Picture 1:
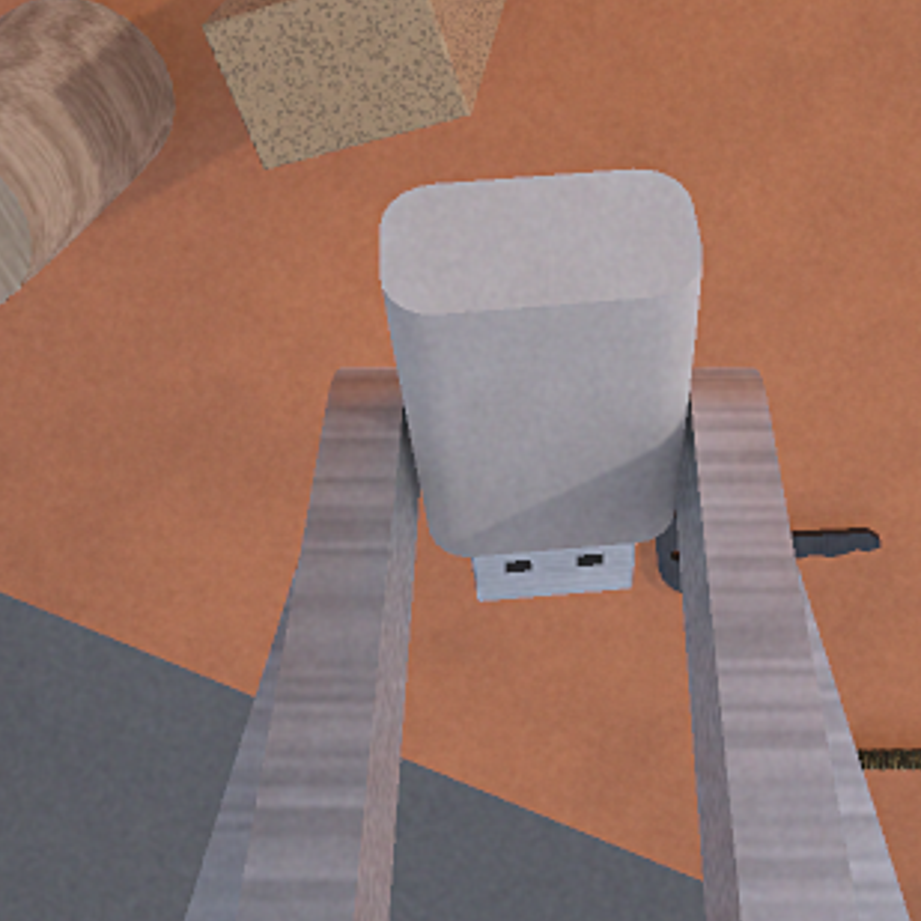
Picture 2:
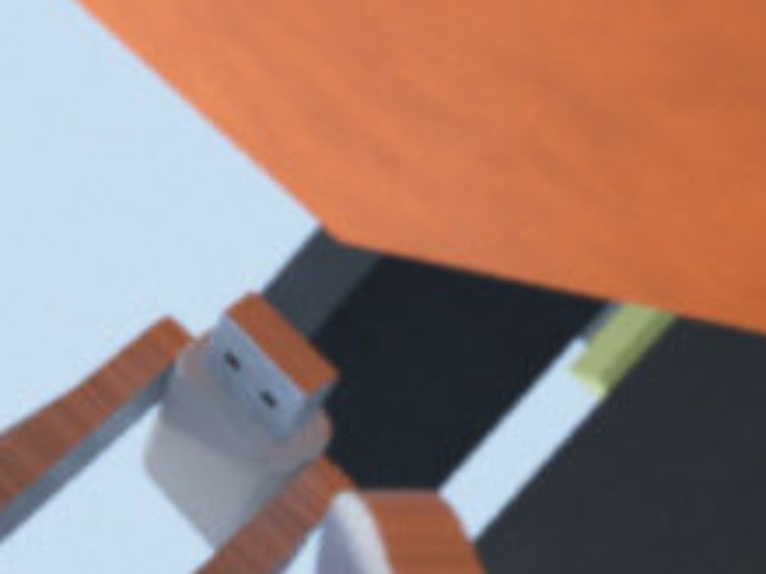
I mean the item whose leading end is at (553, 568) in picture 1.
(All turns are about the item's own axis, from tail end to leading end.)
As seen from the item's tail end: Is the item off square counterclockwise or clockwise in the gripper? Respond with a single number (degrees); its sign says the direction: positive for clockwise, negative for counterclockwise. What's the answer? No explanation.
-4.7
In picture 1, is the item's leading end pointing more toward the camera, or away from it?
away
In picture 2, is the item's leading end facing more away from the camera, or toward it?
toward
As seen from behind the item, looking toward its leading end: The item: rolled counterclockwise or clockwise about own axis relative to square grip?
counterclockwise
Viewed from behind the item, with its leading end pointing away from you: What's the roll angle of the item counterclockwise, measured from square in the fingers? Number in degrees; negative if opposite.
4.7
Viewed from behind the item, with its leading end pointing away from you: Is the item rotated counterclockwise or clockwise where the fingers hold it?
counterclockwise
